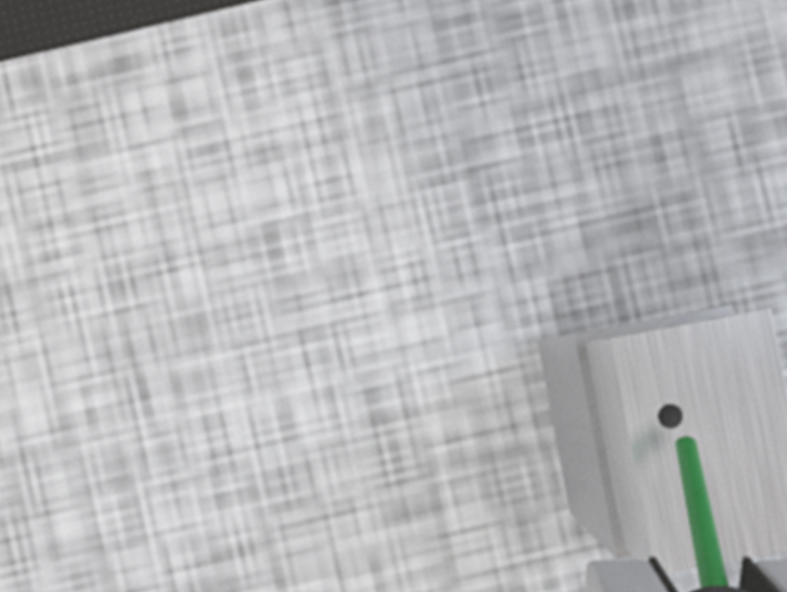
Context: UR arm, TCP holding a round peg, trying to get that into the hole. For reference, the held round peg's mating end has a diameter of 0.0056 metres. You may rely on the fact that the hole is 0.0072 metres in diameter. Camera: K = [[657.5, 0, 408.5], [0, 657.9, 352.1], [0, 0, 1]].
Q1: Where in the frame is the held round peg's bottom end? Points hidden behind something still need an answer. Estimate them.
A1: [685, 444]
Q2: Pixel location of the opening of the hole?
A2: [670, 416]
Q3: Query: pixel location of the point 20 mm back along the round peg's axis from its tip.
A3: [696, 495]
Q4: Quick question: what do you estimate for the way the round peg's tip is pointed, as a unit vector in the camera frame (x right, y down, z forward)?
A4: [0.23, -0.50, 0.84]
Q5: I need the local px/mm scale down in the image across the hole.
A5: 3.6
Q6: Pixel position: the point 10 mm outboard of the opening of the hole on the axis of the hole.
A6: [685, 419]
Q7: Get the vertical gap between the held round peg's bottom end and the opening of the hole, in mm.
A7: 10.7
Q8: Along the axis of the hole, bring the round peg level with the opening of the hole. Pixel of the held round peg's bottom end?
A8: [670, 439]
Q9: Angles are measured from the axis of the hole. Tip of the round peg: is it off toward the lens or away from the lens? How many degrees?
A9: Away from the lens, 6°
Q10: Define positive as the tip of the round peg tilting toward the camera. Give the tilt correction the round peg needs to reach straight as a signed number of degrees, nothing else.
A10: 6
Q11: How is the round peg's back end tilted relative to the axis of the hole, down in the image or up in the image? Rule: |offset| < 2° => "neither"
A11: Down
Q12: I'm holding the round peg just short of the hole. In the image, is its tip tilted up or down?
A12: Up
